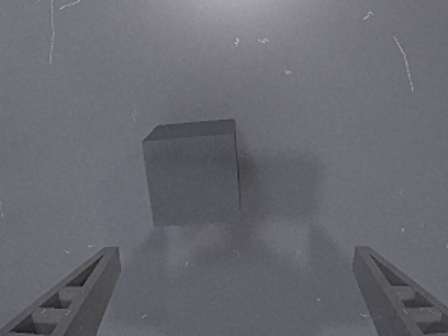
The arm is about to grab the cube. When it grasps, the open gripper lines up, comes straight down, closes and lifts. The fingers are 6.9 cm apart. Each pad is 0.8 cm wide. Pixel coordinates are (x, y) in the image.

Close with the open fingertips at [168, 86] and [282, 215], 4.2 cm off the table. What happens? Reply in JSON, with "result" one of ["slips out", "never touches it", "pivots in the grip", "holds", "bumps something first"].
{"result": "never touches it"}
